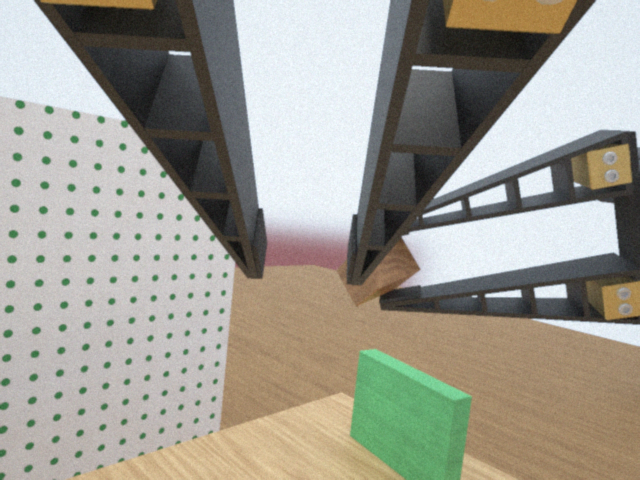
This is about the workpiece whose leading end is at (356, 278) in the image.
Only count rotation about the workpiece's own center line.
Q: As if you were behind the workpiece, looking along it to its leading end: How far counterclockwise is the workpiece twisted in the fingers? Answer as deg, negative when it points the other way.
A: -31
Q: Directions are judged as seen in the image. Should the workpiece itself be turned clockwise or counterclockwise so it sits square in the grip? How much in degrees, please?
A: clockwise, 31 degrees
